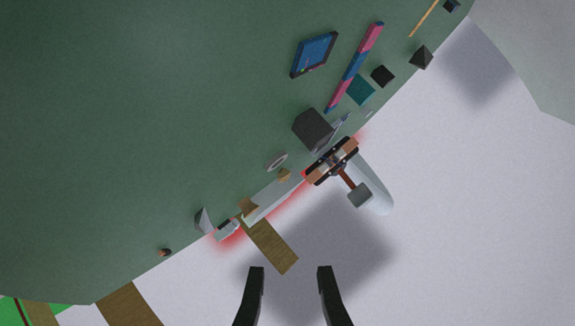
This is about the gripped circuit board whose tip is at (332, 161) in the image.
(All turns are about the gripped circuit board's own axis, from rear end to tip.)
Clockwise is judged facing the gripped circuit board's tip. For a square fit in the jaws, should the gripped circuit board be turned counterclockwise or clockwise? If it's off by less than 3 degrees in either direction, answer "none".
Clockwise
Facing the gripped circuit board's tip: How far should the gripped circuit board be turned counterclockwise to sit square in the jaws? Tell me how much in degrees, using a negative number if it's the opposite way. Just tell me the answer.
-28
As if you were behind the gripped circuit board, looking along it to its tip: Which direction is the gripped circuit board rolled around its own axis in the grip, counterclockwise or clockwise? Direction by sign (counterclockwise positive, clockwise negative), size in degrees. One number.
-28
